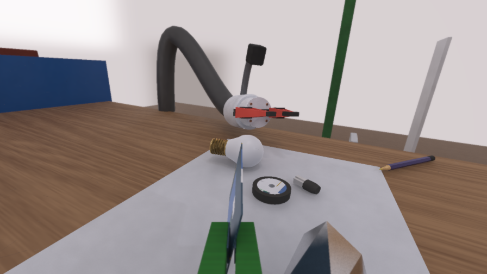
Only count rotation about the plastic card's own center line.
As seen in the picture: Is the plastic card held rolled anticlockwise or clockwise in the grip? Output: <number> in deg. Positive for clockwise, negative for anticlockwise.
11
